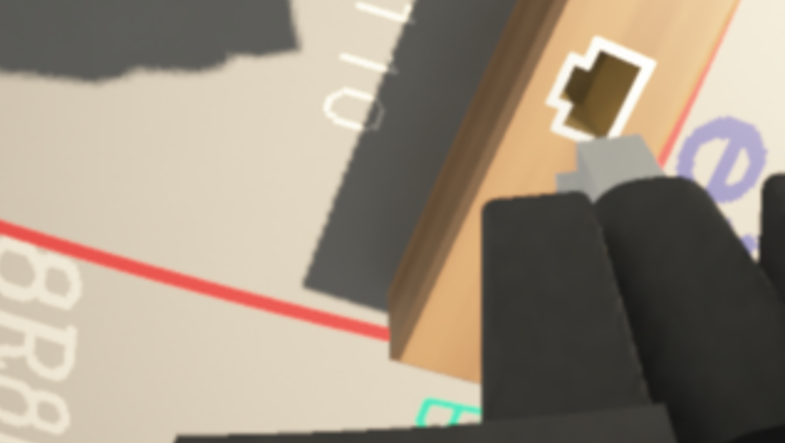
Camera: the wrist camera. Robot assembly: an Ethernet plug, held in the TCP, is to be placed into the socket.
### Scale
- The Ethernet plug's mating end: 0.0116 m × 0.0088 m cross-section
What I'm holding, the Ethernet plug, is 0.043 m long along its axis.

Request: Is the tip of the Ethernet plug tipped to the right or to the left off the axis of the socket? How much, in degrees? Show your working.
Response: Tip at [608, 187]
30 mm back along its center line: [699, 378]
If it were straight, that would be at [706, 366]
The difference has a component of 5.1 px to the left
At about 12.95 px/mm, that's 5.1 / 12.95 = 0.4 mm
Its back end leans asin(0.4 / 30) = 1° that way, so its tip points to the right
=> 1° right
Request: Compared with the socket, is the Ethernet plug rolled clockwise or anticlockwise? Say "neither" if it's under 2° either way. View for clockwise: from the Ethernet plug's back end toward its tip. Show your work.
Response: Across its tip, its midline runs from [566, 192] to [649, 182]
Matched to the socket, that would run from [570, 173] to [644, 200]
So it's rolled about 29° anticlockwise
=> Anticlockwise
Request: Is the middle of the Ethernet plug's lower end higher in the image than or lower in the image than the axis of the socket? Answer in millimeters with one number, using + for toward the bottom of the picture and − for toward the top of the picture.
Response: -0.8
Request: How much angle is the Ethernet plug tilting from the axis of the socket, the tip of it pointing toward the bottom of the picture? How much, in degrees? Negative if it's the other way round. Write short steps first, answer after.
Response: Tip at [608, 187]
30 mm back along its center line: [699, 378]
If it were straight, that would be at [706, 366]
The difference has a component of 11.4 px toward the bottom of the picture
At about 10.9 px/mm, that's 11.4 / 10.9 = 1.0 mm
Its back end leans asin(1.0 / 30) = 2° that way, so its tip points toward the top of the picture
=> -2
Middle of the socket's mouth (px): [602, 95]
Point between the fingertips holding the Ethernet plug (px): [673, 293]
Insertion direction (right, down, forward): [-0.13, -0.43, 0.89]
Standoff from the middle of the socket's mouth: 29.8 mm
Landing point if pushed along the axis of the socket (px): [554, 92]
